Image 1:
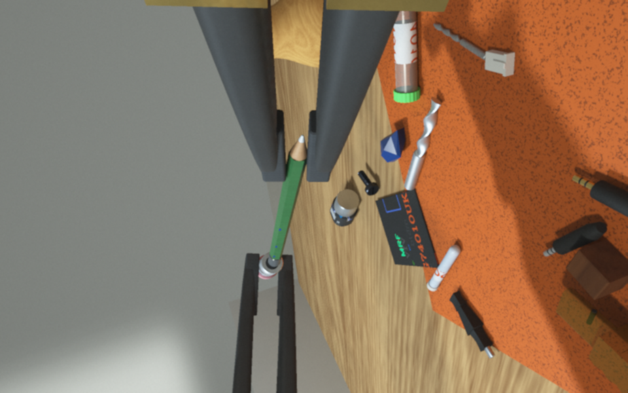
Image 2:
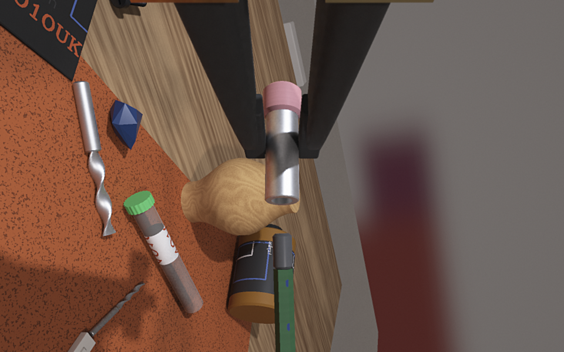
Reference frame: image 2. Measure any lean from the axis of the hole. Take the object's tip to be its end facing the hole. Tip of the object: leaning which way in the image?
Left
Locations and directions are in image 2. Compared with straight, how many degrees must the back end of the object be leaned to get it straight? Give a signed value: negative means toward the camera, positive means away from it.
-14.1°
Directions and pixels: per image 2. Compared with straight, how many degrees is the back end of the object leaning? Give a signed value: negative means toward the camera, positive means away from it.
+14.1°
